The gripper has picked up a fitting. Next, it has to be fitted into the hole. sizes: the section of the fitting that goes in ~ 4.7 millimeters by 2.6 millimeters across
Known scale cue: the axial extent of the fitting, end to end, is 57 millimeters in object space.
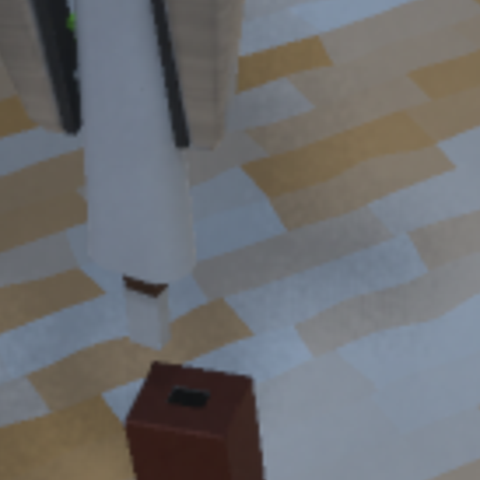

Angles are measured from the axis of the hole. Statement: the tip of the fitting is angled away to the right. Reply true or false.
false
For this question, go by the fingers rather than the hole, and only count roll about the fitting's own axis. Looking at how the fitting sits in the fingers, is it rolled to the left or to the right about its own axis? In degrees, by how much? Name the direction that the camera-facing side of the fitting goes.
Unclear from this view: probably between 33° left and 1° right. I'd look again from closer, or from another side.
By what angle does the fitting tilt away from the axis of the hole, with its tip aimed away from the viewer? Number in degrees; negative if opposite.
-5
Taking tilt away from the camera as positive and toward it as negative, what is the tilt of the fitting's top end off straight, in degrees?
+5°
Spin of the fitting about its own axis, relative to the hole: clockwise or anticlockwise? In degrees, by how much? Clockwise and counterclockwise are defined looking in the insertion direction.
Hard to tell from this view: somewhere between 35° clockwise and 1° clockwise. A closer look or another angle would help.
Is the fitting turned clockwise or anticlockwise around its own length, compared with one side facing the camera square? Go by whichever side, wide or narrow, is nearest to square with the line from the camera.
Clockwise
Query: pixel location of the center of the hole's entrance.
(188, 397)
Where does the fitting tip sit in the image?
(150, 340)
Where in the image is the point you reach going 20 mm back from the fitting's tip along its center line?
(138, 204)
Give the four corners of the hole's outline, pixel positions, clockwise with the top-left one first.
(174, 387), (209, 392), (202, 408), (167, 402)
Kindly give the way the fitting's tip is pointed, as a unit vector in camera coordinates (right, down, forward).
[-0.03, 0.68, 0.73]
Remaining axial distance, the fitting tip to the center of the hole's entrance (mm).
12.3 mm
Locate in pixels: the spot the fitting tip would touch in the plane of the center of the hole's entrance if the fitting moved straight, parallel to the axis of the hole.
(163, 409)
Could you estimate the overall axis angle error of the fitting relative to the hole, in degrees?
7
